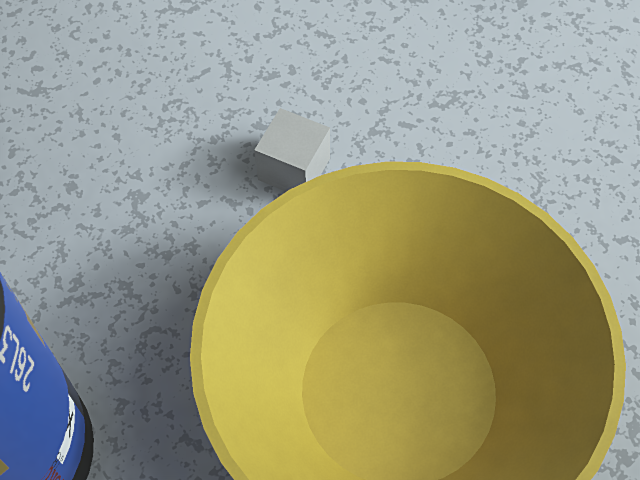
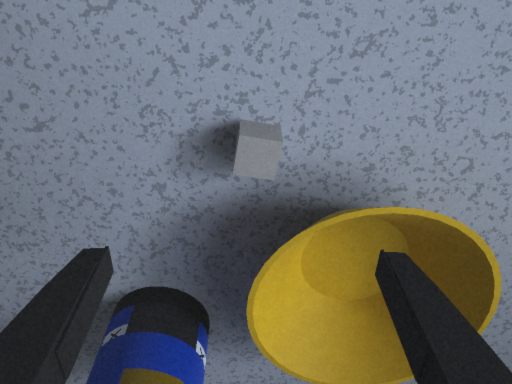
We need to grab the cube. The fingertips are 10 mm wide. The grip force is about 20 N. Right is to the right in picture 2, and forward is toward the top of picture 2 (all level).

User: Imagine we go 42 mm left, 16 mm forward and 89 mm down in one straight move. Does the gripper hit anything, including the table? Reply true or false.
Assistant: false
